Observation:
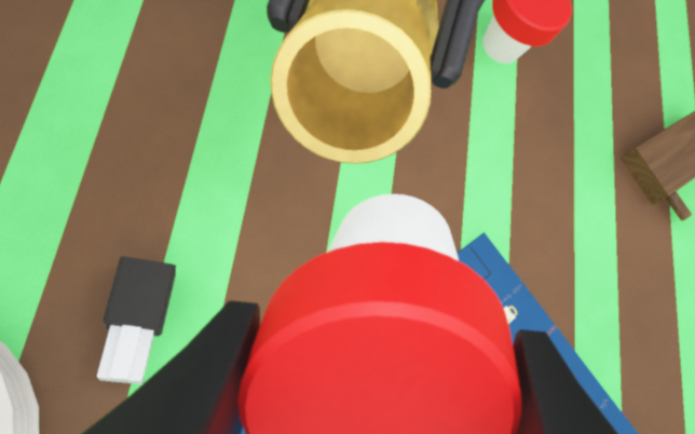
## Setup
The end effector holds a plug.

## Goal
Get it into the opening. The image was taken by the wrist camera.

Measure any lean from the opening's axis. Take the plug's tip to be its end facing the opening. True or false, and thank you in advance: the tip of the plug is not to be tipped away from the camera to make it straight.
False
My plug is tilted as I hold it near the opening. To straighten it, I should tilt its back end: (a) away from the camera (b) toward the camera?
b
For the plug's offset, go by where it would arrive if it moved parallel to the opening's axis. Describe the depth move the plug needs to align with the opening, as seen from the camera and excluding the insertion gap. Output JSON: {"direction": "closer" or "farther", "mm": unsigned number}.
{"direction": "closer", "mm": 15.1}
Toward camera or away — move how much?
15.1 mm toward the camera.
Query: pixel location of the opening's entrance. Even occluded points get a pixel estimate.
(351, 91)
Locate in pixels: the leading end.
(394, 244)
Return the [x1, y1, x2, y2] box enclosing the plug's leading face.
[337, 194, 451, 291]
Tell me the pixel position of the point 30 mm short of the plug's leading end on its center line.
(384, 380)
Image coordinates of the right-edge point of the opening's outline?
(413, 103)
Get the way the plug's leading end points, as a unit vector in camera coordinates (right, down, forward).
[-0.04, -0.48, 0.87]
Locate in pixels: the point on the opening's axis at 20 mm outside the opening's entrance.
(338, 131)
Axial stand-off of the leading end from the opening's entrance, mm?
25.6 mm
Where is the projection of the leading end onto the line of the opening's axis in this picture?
(333, 145)
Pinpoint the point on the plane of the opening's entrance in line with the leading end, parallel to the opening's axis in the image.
(399, 176)
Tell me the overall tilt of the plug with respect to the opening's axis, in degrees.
2°
